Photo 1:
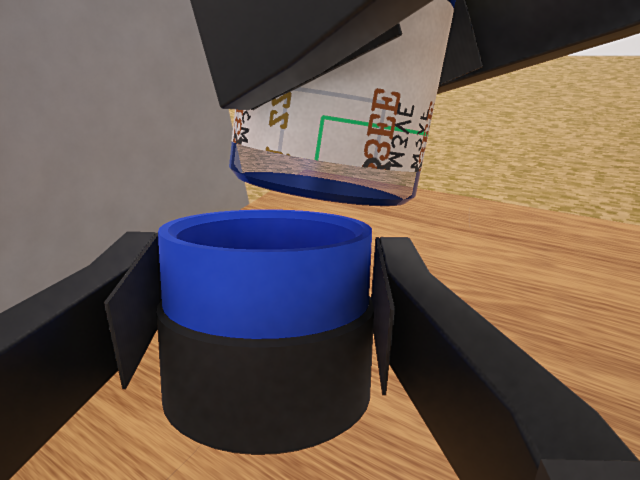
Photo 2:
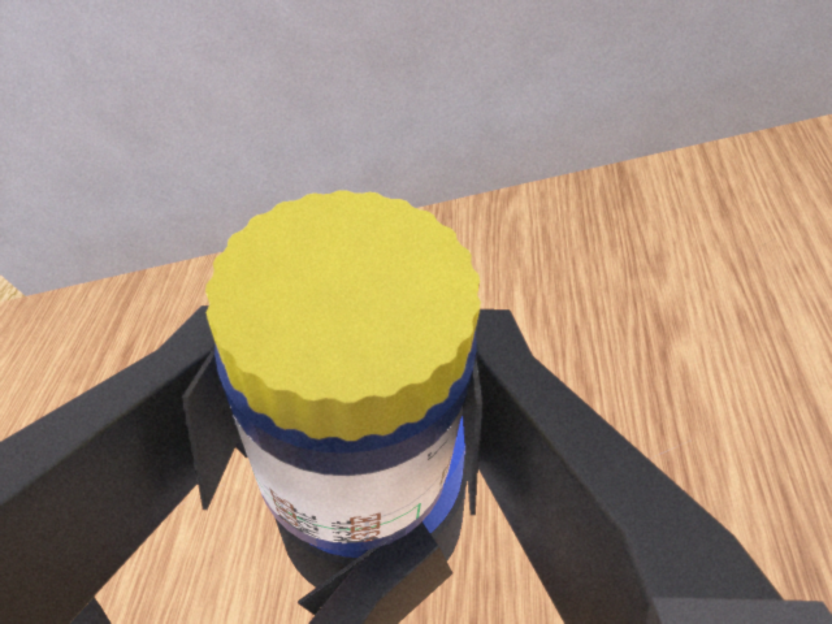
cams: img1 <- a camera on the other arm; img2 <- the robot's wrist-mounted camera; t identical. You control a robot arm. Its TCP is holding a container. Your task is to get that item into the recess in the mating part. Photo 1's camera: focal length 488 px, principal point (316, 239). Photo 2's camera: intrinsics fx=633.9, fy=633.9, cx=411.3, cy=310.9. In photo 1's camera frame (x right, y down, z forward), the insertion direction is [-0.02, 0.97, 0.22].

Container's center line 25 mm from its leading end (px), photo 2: (351, 407)
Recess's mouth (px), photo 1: (267, 226)
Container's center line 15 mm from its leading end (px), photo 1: (331, 126)

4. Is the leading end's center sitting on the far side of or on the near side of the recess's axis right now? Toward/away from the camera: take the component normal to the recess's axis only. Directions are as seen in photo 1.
Near side

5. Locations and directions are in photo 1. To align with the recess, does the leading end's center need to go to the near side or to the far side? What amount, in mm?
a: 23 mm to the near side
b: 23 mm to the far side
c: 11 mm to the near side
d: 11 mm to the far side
d
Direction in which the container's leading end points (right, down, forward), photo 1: [-0.15, 0.96, 0.23]
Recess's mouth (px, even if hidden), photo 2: (362, 425)
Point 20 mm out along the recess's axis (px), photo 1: (267, 152)
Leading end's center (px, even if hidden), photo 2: (353, 457)
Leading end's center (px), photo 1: (321, 187)
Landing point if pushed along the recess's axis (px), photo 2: (356, 482)
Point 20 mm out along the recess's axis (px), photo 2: (357, 380)

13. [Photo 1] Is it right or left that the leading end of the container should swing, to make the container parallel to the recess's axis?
Right

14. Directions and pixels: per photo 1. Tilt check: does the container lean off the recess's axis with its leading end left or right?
Left

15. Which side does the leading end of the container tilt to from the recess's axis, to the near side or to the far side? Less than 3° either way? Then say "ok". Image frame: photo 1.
ok
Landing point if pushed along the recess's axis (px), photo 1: (320, 235)

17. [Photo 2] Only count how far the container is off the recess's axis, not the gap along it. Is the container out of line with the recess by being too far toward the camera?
Yes

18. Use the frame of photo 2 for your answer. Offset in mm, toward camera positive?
17 mm
